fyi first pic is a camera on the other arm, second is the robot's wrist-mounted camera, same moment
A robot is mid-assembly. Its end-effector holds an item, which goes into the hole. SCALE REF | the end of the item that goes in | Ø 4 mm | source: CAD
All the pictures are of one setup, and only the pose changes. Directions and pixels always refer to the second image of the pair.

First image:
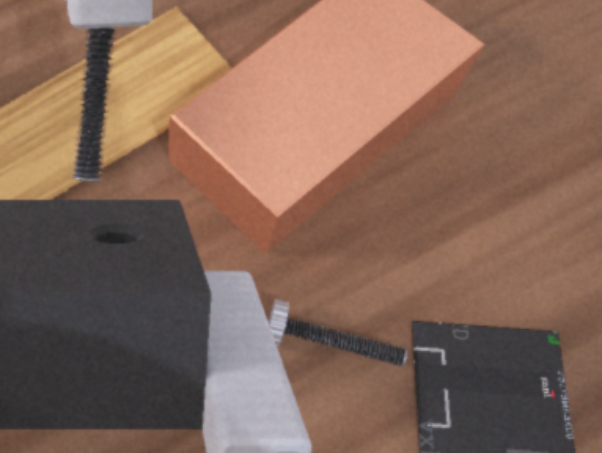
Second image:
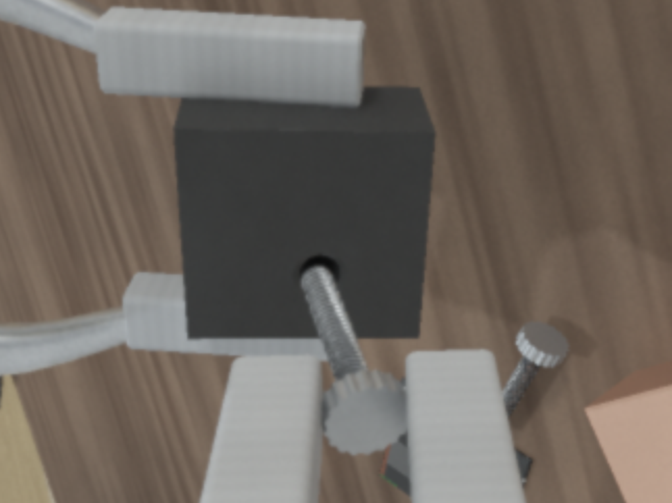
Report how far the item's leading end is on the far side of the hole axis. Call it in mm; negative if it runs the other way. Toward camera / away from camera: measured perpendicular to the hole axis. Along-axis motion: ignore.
-3.8
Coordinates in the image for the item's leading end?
x=316, y=279
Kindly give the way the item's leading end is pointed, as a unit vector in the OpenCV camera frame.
[-0.25, -0.59, 0.77]

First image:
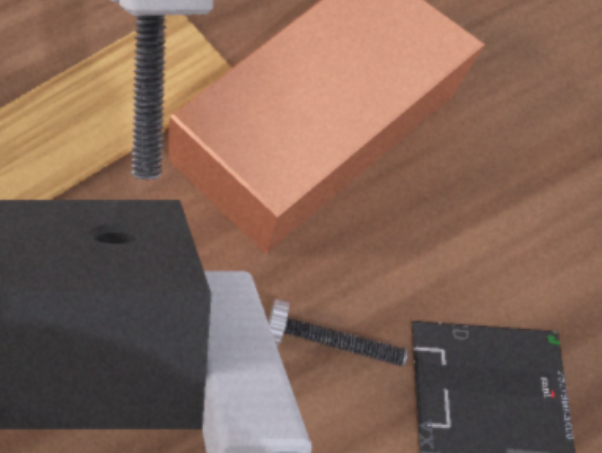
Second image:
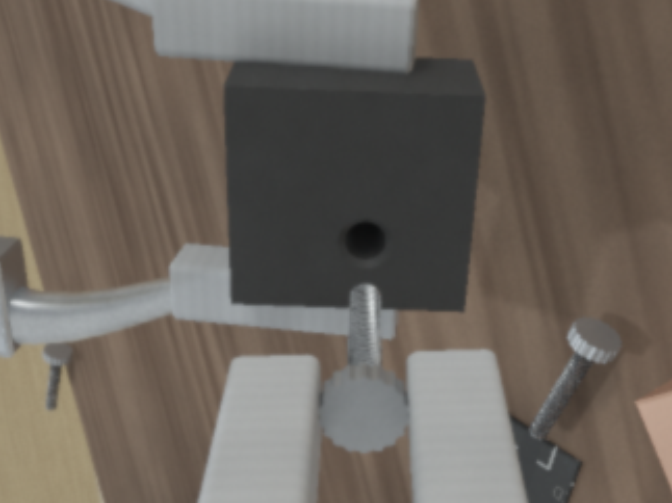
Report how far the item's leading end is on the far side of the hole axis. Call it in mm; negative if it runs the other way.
3.8
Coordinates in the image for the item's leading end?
x=364, y=296
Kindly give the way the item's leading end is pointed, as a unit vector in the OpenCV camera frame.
[-0.01, -0.49, 0.87]

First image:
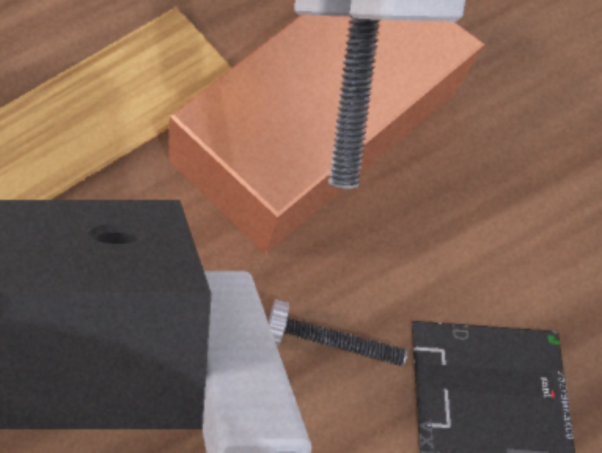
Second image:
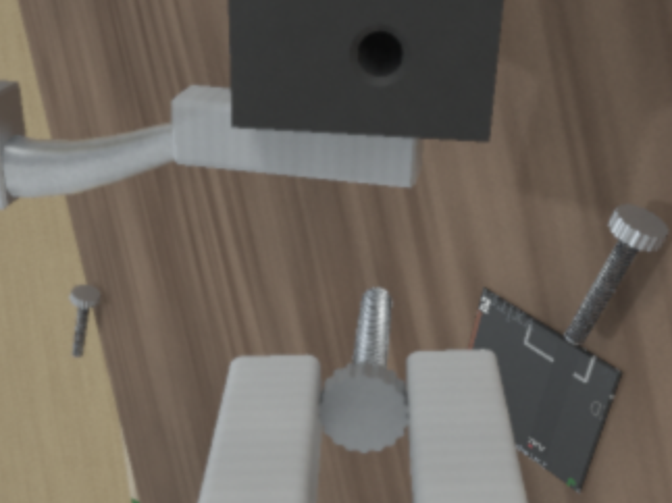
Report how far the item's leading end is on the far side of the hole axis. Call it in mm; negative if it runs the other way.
29.3
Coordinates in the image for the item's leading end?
x=376, y=300
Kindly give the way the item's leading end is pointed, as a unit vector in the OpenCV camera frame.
[0.05, -0.46, 0.88]

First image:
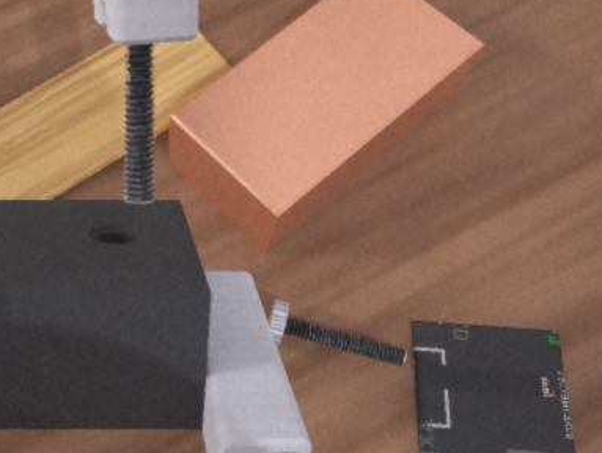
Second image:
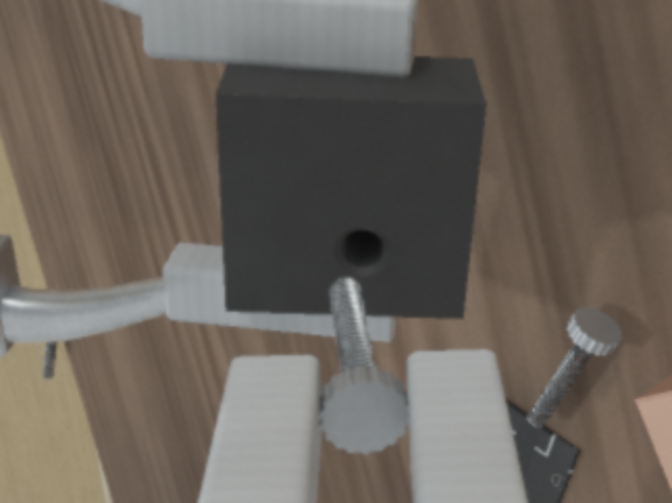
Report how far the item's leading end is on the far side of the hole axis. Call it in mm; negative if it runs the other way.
2.8
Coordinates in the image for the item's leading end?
x=345, y=290
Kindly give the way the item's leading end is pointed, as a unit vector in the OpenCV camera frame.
[-0.10, -0.53, 0.84]

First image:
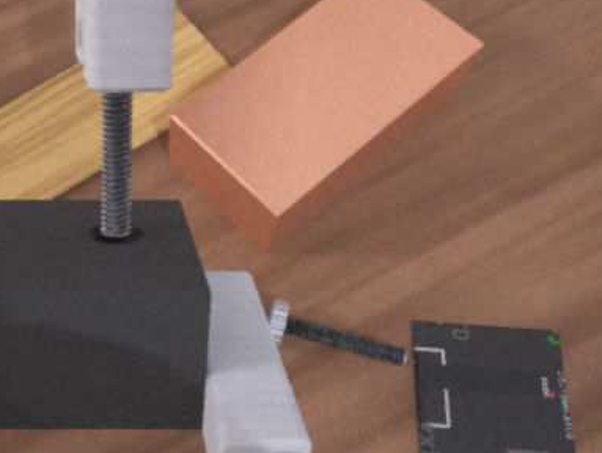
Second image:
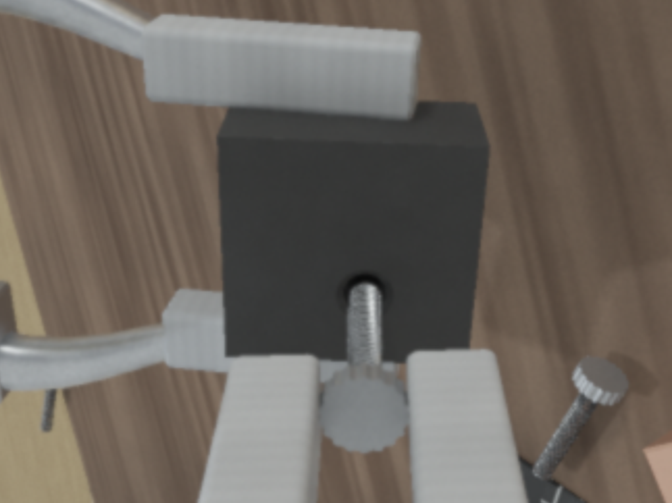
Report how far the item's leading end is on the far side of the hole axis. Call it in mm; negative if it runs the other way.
0.0
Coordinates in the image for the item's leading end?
x=364, y=296
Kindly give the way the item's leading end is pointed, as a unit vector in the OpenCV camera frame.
[-0.01, -0.49, 0.87]
